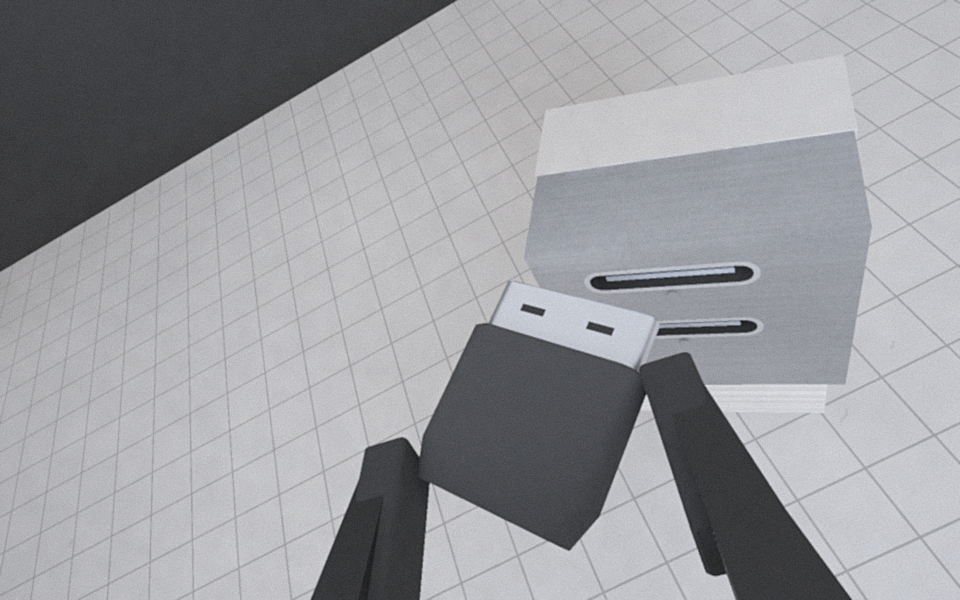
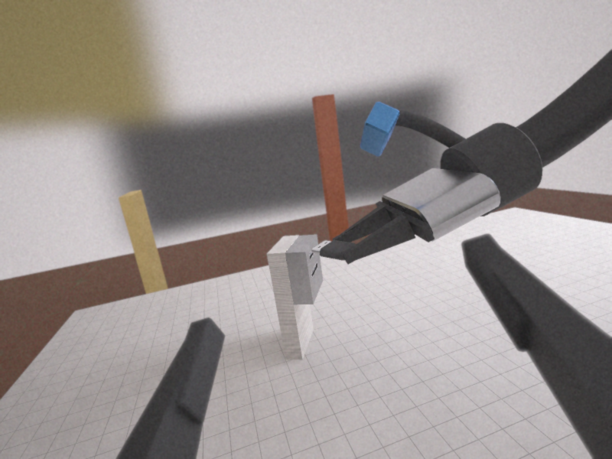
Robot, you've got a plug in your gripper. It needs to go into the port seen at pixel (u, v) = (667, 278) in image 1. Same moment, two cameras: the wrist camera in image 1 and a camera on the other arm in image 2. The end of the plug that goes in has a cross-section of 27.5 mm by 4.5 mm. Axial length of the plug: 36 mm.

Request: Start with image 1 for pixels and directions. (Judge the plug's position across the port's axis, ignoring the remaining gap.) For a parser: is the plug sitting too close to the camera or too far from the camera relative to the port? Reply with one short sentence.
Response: It is too close to the camera.

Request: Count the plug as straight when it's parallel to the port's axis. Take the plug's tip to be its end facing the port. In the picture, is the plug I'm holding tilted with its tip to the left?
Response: No

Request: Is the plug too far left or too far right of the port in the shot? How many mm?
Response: Left, 14 mm

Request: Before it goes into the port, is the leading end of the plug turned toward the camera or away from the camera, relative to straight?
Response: toward

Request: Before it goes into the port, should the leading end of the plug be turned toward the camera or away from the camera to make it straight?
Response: away
